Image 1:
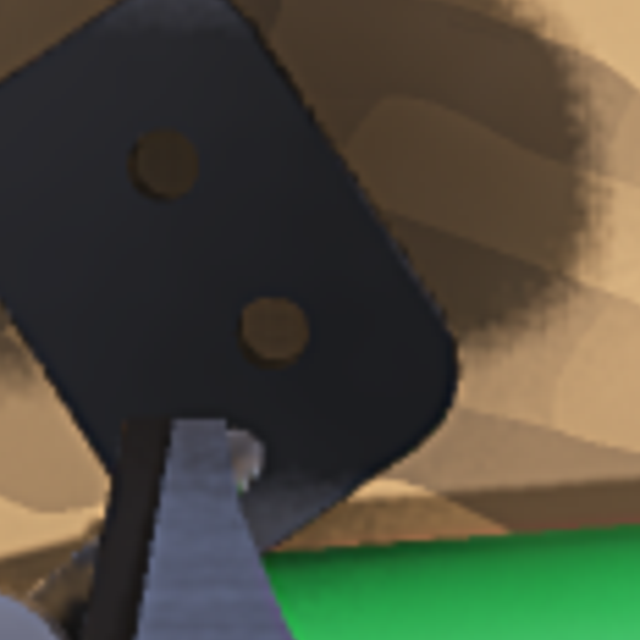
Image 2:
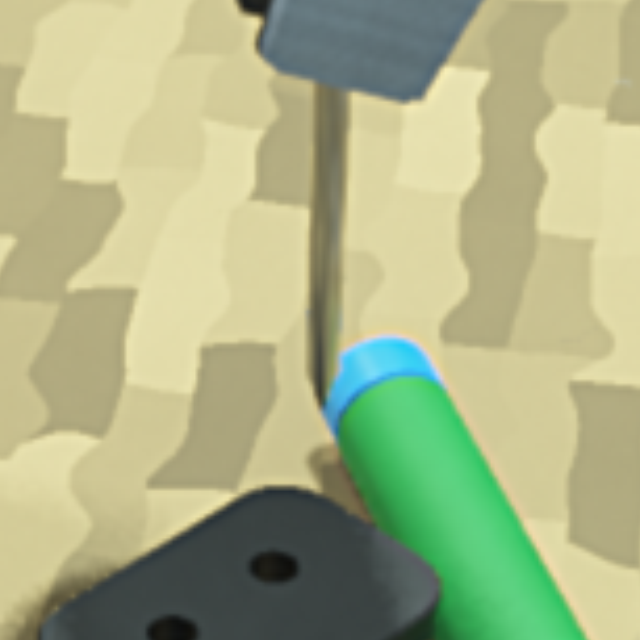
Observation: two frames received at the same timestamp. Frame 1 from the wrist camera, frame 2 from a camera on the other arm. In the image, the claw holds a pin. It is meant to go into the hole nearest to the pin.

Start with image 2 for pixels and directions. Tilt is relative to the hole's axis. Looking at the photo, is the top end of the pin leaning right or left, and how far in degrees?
Left, 2°

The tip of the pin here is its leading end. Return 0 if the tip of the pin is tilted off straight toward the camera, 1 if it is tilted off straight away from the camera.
1

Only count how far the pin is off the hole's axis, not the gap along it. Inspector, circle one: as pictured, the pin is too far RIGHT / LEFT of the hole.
Right

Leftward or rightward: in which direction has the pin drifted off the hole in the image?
Rightward
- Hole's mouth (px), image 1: (271, 333)
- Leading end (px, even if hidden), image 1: (249, 444)
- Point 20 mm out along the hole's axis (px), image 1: (249, 384)
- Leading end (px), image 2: (321, 408)
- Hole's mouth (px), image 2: (274, 567)
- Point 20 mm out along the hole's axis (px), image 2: (283, 410)
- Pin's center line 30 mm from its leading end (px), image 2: (330, 147)
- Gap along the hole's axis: 19.7 mm
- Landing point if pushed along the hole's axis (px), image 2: (309, 563)
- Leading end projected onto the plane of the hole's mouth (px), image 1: (271, 386)
